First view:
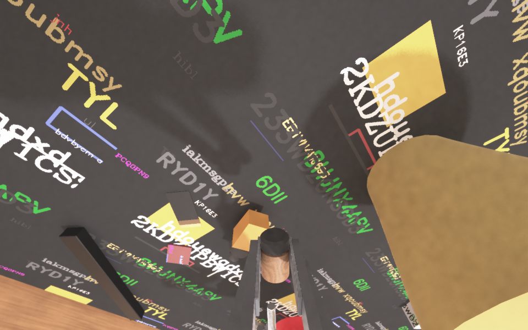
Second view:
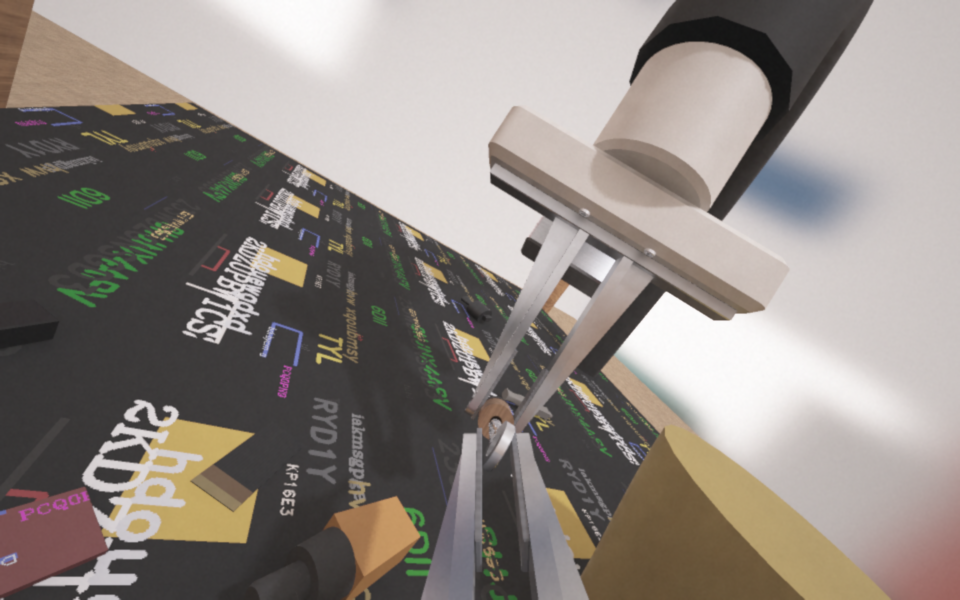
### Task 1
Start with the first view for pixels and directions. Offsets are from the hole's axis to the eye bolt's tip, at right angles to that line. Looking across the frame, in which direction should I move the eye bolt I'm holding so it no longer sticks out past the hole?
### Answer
To the right.
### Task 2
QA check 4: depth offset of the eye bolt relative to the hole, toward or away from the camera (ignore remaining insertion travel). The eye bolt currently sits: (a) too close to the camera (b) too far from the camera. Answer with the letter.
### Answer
a
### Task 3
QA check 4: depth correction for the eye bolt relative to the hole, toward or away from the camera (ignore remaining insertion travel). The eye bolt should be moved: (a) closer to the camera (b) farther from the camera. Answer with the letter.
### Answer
b
